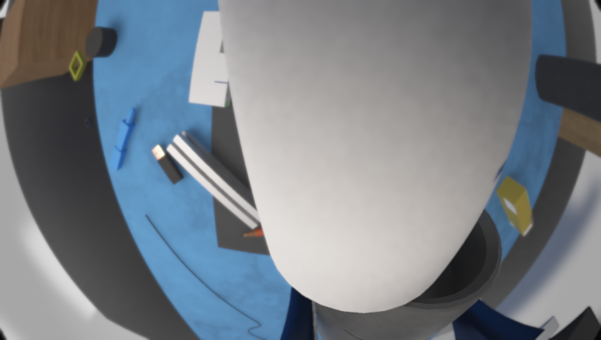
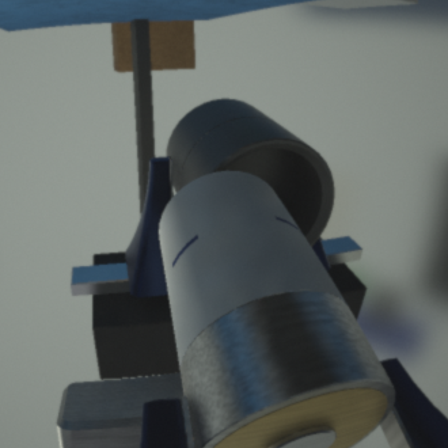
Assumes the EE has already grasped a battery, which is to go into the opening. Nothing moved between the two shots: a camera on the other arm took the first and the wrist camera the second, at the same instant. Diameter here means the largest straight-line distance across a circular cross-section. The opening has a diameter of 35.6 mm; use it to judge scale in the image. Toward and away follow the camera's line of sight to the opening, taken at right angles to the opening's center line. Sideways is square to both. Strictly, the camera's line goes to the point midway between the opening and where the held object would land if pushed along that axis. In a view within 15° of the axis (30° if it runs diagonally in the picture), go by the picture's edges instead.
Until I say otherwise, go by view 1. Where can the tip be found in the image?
(360, 224)
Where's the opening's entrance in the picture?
(419, 216)
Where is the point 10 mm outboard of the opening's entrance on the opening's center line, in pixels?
(433, 175)
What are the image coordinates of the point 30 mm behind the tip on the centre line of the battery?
(376, 34)
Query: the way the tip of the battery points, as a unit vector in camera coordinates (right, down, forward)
[0.07, 0.84, 0.55]
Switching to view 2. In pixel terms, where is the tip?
(221, 226)
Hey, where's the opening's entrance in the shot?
(268, 213)
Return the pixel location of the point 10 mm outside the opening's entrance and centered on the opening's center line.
(282, 232)
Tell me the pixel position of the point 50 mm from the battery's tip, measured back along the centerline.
(281, 388)
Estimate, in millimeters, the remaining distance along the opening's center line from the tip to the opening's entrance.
1 mm
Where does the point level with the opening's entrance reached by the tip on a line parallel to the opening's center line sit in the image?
(220, 224)
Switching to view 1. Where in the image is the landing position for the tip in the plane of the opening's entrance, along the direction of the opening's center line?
(359, 229)
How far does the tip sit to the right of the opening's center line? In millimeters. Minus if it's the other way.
-11
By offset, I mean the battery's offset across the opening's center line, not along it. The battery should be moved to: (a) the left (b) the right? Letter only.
b
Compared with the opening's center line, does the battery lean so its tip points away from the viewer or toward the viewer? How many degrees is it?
Away, 4.2°
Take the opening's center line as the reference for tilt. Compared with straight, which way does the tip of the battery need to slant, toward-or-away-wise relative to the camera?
Toward the camera
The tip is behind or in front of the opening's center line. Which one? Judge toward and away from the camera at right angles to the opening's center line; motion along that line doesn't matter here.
In front
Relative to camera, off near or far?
Near
